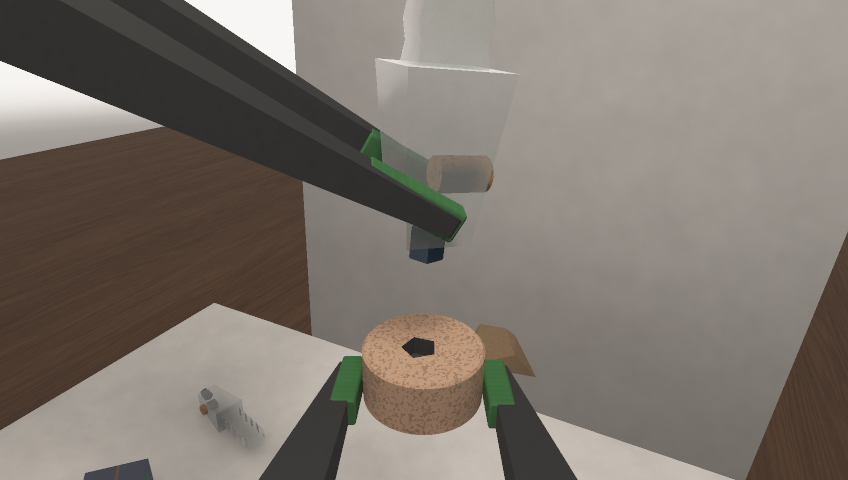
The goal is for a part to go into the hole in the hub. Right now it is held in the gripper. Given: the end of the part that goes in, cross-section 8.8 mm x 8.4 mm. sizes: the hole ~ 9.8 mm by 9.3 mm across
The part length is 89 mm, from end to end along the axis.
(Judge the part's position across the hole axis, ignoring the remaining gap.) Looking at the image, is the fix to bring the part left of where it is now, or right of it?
The fix is to bring it left.

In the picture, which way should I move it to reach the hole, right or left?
left

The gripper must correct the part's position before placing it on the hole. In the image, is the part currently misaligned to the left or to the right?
To the right

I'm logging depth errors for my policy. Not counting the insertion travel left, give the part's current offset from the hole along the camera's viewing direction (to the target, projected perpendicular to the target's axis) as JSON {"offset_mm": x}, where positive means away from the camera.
{"offset_mm": 1}

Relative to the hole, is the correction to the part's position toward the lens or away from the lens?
Toward the lens

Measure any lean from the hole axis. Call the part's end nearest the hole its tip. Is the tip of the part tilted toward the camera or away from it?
toward

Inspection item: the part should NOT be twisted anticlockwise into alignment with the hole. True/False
True

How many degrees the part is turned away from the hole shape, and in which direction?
23° counterclockwise

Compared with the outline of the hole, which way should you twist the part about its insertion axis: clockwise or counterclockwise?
Twist it clockwise.

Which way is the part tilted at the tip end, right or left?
Left

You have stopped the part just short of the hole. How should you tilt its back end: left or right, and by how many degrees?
Left, 4°

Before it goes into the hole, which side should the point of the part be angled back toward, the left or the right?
It should be angled back toward the right.
